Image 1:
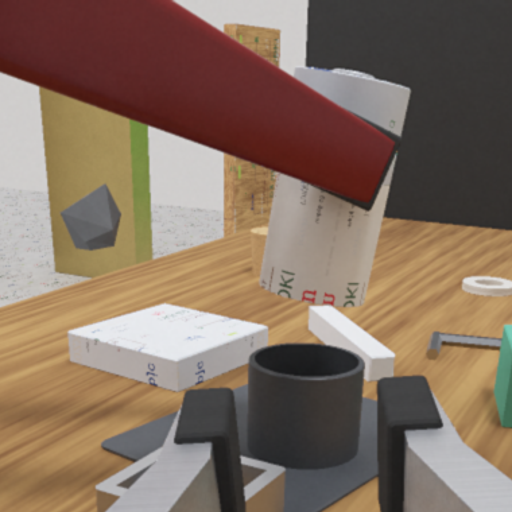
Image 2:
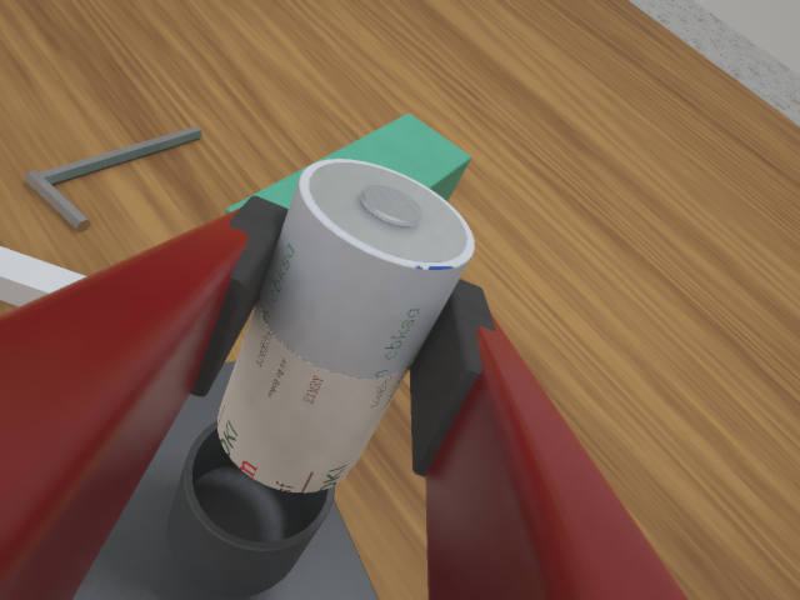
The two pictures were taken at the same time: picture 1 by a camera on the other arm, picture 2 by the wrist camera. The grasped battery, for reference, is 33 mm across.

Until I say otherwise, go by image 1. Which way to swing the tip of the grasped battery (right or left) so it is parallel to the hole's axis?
right
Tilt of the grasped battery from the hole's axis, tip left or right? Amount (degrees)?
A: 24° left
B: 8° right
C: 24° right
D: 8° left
D
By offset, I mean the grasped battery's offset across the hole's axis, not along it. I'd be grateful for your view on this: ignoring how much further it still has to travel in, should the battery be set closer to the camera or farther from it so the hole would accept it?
farther
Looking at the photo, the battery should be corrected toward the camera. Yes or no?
No
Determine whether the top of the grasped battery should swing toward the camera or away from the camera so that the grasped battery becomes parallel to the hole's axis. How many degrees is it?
3° toward
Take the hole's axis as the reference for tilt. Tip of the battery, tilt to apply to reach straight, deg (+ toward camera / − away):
-3°
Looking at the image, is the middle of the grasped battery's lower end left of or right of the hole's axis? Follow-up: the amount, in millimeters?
0 mm
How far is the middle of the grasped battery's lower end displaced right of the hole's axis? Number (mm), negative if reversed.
0
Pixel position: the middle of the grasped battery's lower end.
(311, 293)
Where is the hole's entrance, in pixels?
(306, 359)
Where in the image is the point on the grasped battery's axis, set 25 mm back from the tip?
(327, 210)
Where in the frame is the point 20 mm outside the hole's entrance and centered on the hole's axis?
(309, 297)
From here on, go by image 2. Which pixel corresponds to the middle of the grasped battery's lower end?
(290, 431)
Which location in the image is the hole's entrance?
(262, 475)
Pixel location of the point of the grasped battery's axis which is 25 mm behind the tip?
(325, 353)
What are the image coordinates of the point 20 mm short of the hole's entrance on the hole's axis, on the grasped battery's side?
(282, 433)
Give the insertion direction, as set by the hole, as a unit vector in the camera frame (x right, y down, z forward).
[-0.36, 0.65, 0.66]
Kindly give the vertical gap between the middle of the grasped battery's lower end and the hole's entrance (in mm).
22
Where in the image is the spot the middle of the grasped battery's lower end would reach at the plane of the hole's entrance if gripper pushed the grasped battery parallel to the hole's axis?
(268, 476)
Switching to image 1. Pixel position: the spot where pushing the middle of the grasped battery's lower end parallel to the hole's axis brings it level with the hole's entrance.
(308, 360)
